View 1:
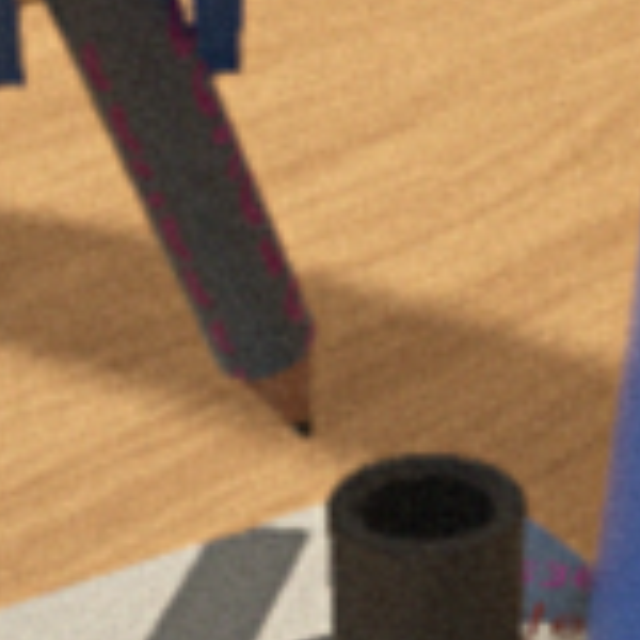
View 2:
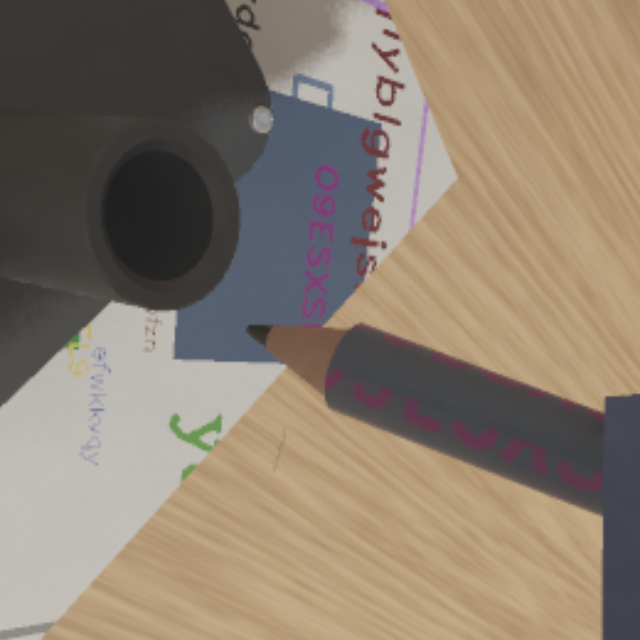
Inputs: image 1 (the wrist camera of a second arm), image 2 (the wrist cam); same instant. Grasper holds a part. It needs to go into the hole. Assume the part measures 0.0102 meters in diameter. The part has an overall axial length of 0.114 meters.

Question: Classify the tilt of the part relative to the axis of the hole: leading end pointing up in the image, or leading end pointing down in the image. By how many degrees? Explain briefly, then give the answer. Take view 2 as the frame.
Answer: Leading end at [249, 329]
30 mm back along its center line: [489, 421]
If it were straight, that would be at [452, 373]
The difference has a component of 46.7 px down in the image
At about 9.85 px/mm, that's 46.7 / 9.85 = 4.7 mm
Its tail end leans asin(4.7 / 30) = 9° that way, so its leading end points up in the image
Answer: up, 9°
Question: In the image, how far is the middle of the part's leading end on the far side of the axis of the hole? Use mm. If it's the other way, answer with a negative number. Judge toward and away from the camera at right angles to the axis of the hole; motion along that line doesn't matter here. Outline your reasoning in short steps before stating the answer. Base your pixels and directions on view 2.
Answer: View 2: leading end at [249, 329], hole at [167, 217]
View 1: leading end at [307, 435], hole at [426, 499]
Let g be the gap along the axis, d the offset away from view 2's camera, and s the offset downward in view 2
s ≈ 10.5 mm
In view 2 it looks 9.2 mm out along the axis: 0.59 g + 0.81 d - 0.06 s = 9.2
In view 1 it looks 6.6 mm out along the axis: 0.86 g - 0.48 d + 0.14 s = 6.6
Solving: g = 9.1 mm, d = 5.5 mm
Answer: 5.5
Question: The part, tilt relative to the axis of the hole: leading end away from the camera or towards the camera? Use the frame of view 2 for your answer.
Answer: towards
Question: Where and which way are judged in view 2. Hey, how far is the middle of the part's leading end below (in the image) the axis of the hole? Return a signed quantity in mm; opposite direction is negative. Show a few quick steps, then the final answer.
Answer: Leading end at [249, 329], hole at [167, 217]
Gap along the axis ≈ 9.1 mm
Pushed straight in, it lands at [197, 317]
Its miss has a component of 93.3 px down in the image
Scale that way ≈ 8.92 px/mm
Offset = 93.3 / 8.92 = 10.5 mm
Answer: 10.5
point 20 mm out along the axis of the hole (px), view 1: [421, 322]
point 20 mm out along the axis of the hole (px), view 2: [290, 235]
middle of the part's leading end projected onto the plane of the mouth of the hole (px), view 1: [311, 514]
